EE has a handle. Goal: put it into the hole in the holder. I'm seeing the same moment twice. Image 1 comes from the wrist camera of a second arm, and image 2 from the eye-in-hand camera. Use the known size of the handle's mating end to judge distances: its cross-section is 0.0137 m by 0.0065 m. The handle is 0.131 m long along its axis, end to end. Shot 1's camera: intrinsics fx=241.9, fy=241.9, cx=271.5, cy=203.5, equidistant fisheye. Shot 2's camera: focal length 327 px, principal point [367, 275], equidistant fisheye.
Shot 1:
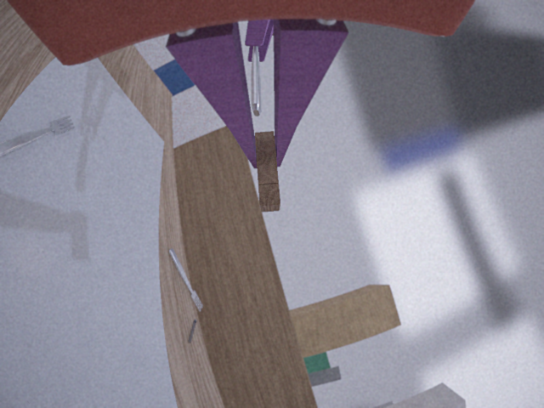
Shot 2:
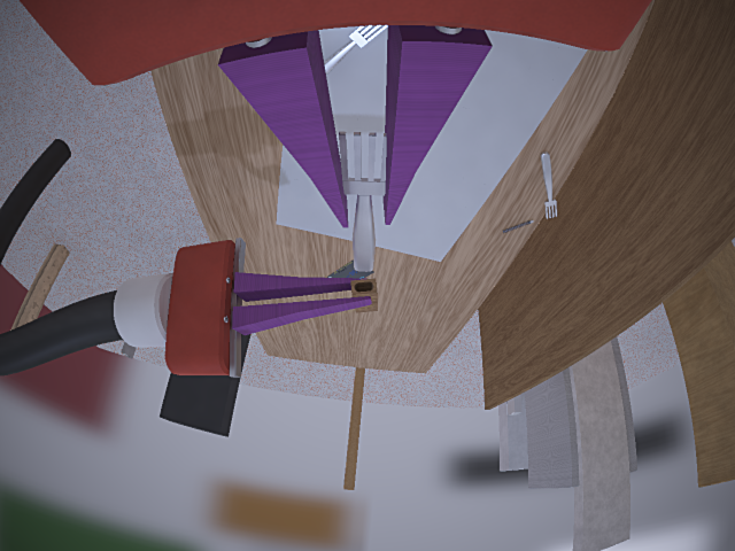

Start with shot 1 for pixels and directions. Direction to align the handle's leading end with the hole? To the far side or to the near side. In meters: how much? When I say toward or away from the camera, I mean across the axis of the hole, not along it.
0.0013 m to the near side

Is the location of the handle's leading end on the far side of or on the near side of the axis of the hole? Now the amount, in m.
0.0013 m to the far side

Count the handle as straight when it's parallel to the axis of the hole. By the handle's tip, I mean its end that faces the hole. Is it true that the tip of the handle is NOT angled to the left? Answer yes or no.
no

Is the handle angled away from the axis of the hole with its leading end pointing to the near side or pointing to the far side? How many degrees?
2° to the near side

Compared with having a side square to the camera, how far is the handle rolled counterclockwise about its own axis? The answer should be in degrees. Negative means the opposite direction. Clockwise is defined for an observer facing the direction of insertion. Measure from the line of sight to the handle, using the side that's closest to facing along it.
-11

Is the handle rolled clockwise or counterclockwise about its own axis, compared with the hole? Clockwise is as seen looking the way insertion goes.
Clockwise

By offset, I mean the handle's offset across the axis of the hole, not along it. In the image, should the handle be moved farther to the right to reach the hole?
Yes

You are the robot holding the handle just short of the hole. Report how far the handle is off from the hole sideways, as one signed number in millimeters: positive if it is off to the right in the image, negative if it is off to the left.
-4.7 mm
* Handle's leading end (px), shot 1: [256, 113]
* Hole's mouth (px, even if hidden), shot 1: [264, 138]
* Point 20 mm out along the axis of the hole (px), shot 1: [263, 114]
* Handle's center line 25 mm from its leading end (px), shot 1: [256, 88]
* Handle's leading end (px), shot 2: [363, 269]
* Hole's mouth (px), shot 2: [364, 286]
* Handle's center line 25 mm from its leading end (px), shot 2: [363, 254]
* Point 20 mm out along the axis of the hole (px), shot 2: [362, 276]
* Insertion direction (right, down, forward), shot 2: [0.03, 0.38, 0.92]
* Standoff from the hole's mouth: 0.0229 m
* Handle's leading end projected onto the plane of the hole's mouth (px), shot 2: [365, 281]
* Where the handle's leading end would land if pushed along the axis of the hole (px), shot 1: [258, 140]

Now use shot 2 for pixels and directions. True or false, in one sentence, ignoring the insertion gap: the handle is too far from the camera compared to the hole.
True, it is too far from the camera.

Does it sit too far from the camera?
Yes.
